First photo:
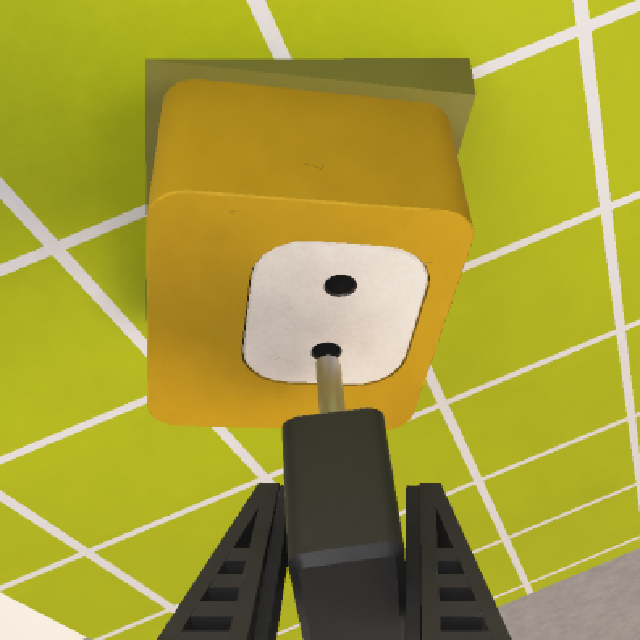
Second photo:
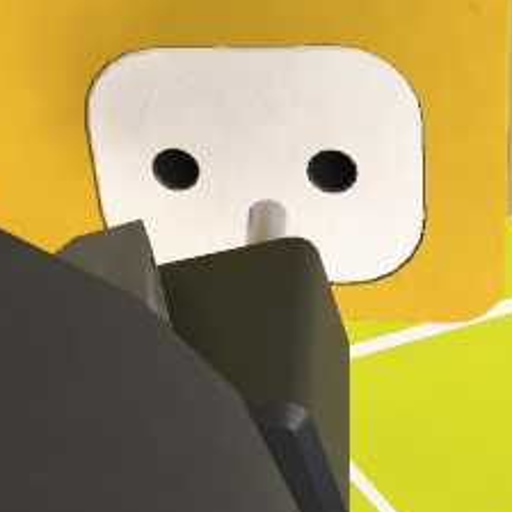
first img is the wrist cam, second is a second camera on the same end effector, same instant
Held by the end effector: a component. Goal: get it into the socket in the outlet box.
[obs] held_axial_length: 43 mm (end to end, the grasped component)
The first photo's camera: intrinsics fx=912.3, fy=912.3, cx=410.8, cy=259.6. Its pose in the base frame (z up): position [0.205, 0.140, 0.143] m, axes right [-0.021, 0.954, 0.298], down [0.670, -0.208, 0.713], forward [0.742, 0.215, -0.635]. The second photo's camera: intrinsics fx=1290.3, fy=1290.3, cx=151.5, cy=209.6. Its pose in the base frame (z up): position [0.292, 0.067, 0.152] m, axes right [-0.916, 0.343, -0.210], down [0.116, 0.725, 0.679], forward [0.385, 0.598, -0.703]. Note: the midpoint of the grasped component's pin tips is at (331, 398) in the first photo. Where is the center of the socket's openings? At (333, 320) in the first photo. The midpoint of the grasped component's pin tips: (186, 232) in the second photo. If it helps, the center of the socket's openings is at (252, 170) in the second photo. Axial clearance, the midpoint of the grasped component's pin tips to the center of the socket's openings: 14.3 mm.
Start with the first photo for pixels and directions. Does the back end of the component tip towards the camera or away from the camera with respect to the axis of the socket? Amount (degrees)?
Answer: 6.1° towards

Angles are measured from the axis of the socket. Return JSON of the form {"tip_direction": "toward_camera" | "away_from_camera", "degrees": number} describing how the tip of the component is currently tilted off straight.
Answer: {"tip_direction": "away_from_camera", "degrees": 6.1}

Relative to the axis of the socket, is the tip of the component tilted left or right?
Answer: Left

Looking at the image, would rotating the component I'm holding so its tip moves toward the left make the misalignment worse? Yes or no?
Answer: Yes

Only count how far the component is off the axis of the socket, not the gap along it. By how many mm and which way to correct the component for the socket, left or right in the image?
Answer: 1 mm right

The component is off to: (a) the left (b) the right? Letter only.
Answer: a

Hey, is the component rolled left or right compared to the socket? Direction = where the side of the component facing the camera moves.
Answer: Left

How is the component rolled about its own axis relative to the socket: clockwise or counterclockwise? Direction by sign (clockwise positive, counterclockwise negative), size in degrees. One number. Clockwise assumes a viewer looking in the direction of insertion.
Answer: -12.1

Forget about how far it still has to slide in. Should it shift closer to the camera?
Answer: Yes

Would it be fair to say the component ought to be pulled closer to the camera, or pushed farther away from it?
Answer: pulled
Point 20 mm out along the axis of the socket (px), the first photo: (338, 408)
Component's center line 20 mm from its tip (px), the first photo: (341, 489)
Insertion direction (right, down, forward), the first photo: [-0.10, -0.71, 0.69]
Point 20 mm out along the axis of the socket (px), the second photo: (219, 263)
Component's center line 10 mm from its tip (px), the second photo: (176, 284)
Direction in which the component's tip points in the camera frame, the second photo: [0.13, -0.53, 0.84]
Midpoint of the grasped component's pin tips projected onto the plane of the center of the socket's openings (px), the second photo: (211, 169)
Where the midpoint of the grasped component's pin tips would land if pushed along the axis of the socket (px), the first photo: (328, 337)
